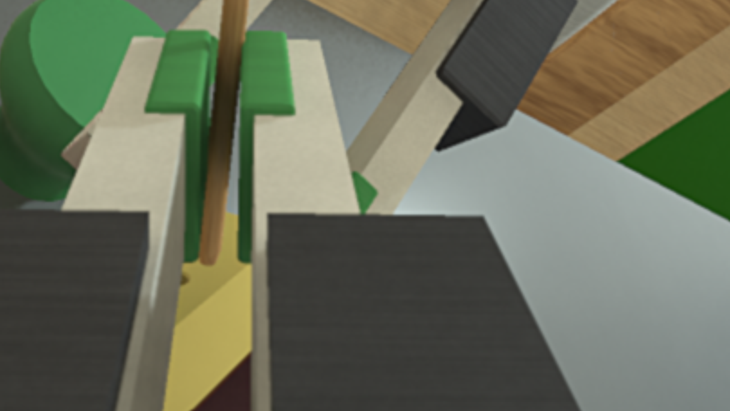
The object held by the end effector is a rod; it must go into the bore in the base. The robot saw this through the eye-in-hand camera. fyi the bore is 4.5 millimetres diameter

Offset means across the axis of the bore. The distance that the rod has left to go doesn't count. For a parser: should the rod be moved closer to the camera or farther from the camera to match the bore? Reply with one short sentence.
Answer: It should be moved farther from the camera.
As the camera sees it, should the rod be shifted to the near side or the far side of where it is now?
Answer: the far side
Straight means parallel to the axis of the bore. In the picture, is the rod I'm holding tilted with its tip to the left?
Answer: Yes
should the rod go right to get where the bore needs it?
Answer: no
